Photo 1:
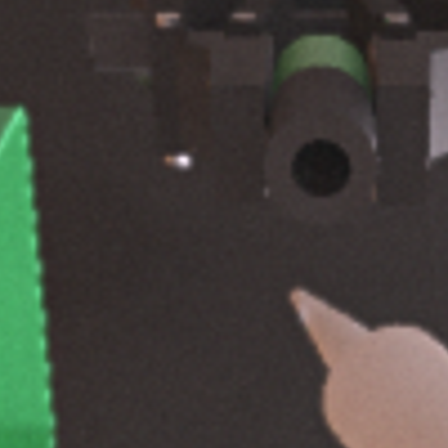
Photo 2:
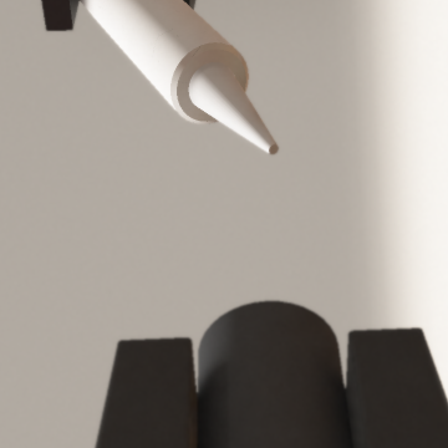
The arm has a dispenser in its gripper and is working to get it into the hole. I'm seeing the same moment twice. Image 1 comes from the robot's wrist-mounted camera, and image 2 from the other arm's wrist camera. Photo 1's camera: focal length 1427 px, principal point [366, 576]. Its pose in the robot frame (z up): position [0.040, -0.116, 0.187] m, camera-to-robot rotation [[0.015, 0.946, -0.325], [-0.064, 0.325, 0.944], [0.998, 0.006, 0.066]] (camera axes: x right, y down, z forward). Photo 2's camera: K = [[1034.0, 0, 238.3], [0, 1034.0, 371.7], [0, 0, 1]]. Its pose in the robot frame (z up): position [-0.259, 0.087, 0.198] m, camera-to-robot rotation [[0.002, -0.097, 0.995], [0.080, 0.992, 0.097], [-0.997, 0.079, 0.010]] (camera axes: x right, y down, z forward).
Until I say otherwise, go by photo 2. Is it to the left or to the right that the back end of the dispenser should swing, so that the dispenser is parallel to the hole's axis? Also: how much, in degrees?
23 deg right
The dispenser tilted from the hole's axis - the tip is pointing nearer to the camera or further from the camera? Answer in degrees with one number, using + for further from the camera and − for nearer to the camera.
0
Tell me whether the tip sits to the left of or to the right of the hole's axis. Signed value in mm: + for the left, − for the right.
-3.4
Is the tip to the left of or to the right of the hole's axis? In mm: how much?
3.4 mm right
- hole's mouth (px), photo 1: [321, 168]
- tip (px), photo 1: [297, 295]
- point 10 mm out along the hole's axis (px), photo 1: [321, 187]
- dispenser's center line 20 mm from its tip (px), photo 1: [353, 354]
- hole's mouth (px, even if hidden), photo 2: [268, 356]
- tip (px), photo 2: [273, 149]
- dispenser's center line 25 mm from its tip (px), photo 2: [220, 95]
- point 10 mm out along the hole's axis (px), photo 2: [265, 311]
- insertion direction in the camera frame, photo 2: [0.02, 0.68, -0.74]
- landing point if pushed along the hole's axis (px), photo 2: [292, 354]
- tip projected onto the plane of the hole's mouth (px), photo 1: [302, 168]
